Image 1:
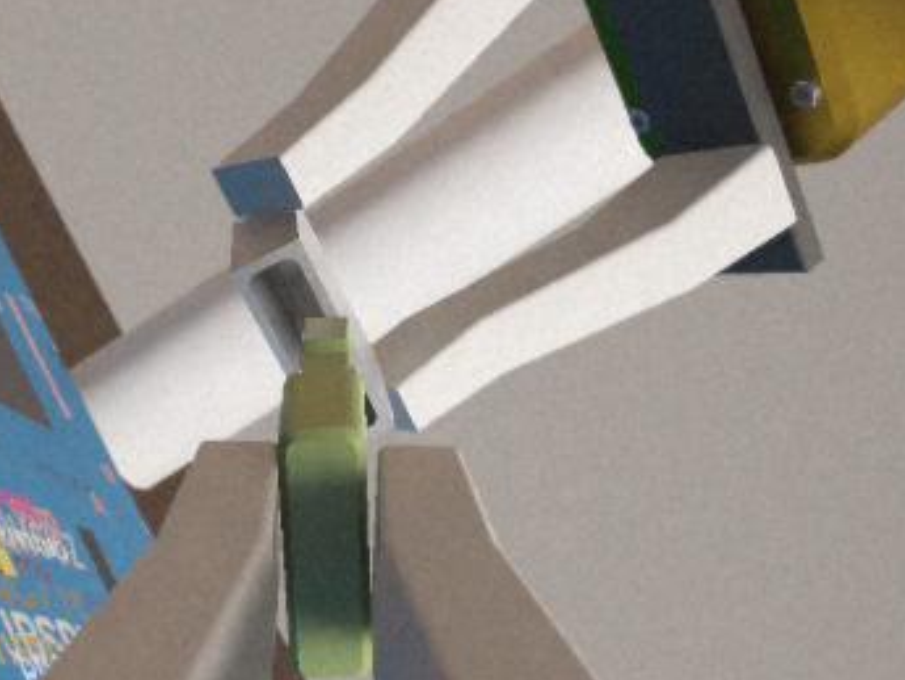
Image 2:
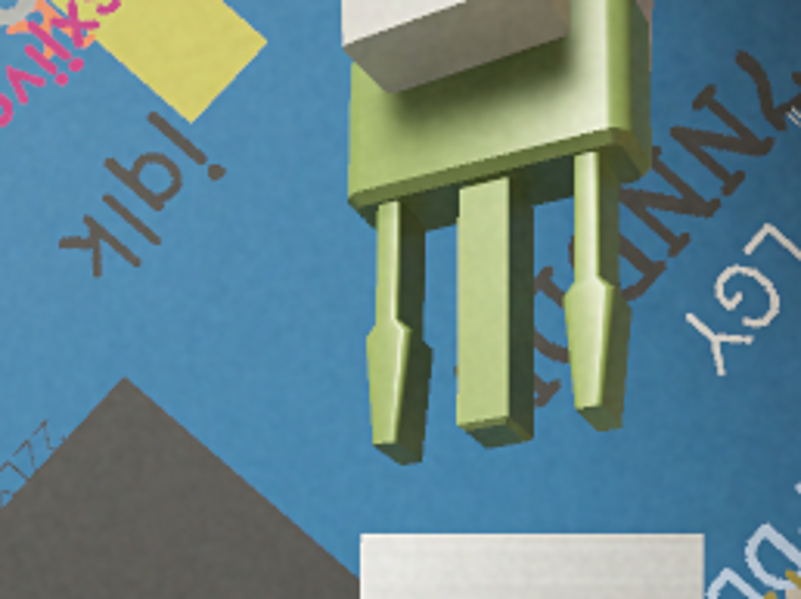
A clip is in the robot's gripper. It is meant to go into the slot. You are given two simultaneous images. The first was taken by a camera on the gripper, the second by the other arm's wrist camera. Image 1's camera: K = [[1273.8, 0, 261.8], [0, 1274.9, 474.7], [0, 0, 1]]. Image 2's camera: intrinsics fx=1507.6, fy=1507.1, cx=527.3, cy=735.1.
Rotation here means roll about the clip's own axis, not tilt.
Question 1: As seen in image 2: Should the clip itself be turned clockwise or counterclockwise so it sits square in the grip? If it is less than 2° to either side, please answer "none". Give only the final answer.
counterclockwise
